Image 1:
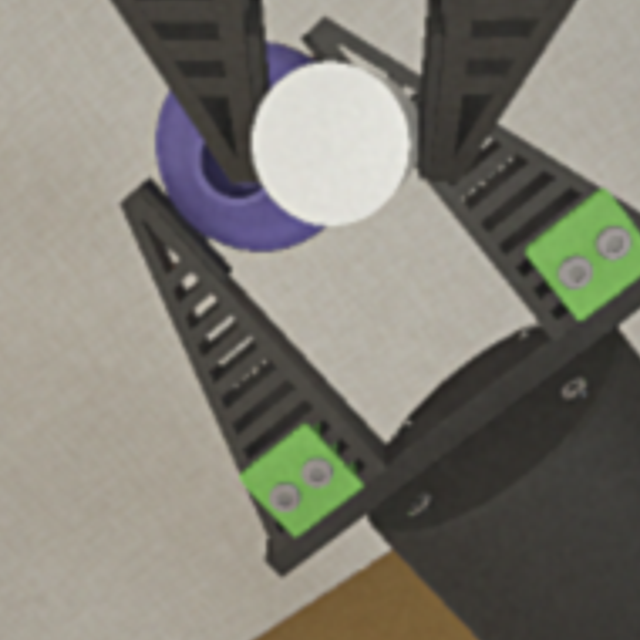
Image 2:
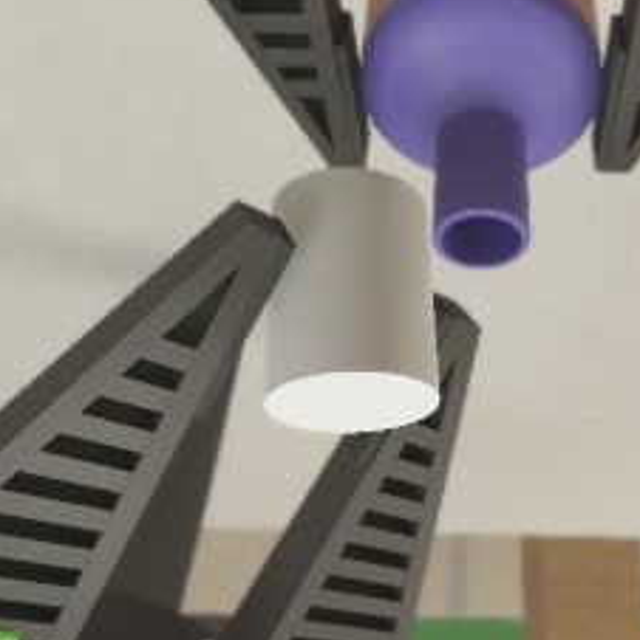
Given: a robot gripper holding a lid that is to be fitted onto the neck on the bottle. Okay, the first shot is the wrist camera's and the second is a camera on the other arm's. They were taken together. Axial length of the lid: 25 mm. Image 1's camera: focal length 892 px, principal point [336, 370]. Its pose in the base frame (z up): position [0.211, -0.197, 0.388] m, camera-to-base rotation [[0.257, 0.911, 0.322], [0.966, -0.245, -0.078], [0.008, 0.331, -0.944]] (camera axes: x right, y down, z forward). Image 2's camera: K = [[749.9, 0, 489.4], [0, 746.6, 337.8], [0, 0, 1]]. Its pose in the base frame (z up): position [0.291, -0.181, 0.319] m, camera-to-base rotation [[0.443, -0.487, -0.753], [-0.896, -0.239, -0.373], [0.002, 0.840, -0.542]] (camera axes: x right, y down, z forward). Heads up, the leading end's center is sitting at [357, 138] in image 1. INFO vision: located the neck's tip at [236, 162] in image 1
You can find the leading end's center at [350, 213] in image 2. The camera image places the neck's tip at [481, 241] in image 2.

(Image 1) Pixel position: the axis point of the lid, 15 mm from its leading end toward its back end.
[341, 142]

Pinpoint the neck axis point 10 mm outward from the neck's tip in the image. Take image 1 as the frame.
[226, 167]

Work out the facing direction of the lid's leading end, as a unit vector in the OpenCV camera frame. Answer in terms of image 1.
[0.15, -0.28, 0.95]

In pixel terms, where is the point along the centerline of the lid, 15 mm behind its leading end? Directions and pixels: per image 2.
[352, 323]

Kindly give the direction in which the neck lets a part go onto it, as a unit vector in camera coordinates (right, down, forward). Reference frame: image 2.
[-0.01, -0.87, 0.50]

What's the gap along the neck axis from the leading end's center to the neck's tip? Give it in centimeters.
0.2 cm

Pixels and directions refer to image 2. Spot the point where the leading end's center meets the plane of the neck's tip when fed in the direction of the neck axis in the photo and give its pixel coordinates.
[352, 197]

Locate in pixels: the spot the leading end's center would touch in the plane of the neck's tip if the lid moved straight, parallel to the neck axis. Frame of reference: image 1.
[357, 137]

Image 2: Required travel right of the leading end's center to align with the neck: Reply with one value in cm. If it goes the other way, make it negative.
1.7

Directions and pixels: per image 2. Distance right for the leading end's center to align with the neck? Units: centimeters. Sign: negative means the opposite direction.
1.7

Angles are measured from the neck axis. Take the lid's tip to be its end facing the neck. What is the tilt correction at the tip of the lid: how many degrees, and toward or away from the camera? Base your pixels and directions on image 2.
5° away from the camera

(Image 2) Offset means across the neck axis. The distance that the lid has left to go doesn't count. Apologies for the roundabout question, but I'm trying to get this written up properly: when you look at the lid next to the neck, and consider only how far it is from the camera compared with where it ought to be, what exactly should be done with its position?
Move it farther from the camera

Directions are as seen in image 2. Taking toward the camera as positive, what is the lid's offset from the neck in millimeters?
7 mm

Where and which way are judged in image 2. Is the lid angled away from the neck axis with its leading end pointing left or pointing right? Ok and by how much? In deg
6 degrees left
